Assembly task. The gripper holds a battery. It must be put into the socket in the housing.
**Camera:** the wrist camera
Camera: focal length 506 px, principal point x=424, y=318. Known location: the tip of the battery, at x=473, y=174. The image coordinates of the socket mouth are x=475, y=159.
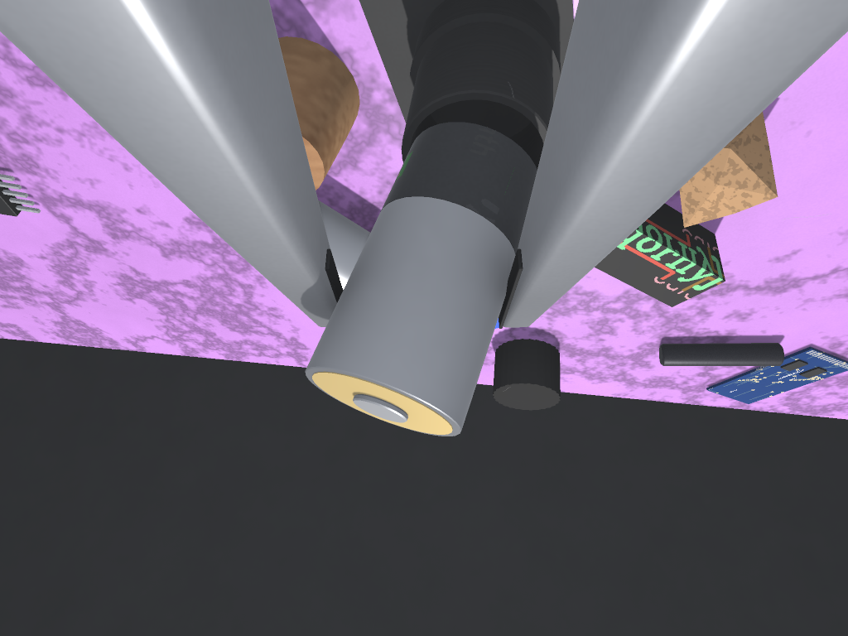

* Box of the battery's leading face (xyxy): [411, 120, 540, 218]
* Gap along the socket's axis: 5.2 mm
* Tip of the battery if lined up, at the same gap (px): x=474, y=174
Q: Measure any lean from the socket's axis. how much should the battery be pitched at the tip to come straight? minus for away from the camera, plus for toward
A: -7.4°
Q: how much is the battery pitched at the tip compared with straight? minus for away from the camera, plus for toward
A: +7.4°
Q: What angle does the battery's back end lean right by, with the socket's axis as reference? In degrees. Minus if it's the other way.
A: -12.6
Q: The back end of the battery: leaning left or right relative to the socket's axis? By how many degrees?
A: Left, 12.6°
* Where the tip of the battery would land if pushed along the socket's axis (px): x=475, y=159
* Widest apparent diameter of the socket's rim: 135 px
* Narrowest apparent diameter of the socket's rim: 107 px
